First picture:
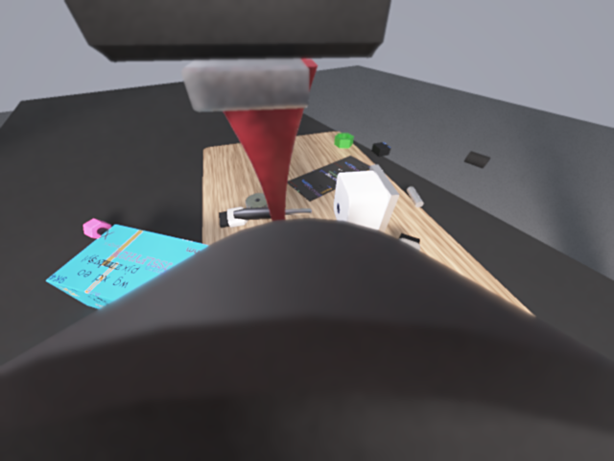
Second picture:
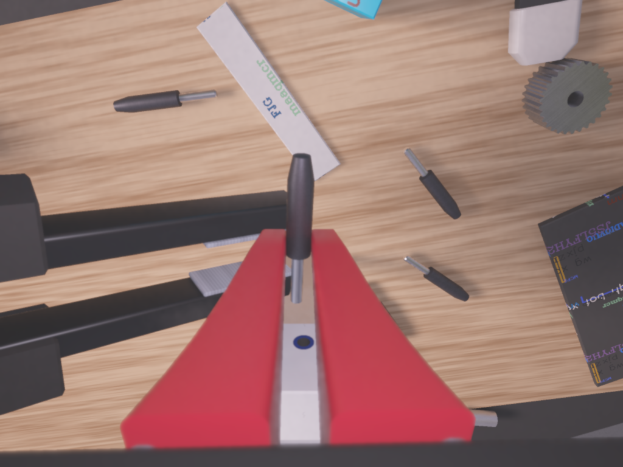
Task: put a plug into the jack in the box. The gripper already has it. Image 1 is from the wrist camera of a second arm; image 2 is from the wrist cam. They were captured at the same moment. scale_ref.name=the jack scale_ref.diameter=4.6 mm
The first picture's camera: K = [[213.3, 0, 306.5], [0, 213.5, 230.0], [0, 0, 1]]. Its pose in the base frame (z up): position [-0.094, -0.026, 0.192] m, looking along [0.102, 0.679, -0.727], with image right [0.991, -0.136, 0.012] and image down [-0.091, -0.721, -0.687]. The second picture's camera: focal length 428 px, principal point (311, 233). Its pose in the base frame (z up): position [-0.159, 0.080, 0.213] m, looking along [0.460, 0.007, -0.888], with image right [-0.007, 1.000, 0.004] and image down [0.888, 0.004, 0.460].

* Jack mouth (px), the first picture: (338, 208)
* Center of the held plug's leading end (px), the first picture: (311, 211)
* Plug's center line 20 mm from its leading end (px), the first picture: (280, 212)
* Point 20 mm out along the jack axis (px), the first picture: (308, 210)
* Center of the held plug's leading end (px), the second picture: (296, 301)
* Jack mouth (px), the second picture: (303, 342)
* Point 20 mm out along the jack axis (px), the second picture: (303, 294)
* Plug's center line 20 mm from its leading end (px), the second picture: (298, 247)
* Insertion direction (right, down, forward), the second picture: [-0.01, 0.89, 0.46]
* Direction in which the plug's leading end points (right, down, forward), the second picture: [-0.05, 0.88, 0.47]
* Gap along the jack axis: 18.6 mm
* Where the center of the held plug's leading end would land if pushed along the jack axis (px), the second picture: (296, 345)
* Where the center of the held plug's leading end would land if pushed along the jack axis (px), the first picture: (339, 208)
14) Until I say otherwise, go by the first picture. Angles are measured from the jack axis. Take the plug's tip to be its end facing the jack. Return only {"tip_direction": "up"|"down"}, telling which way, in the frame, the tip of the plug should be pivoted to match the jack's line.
{"tip_direction": "up"}
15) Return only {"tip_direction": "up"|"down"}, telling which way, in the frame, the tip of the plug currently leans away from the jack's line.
{"tip_direction": "down"}
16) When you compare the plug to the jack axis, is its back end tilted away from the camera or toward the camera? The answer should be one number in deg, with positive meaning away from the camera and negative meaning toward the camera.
1
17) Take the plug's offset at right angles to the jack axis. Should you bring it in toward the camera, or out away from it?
Out away from it
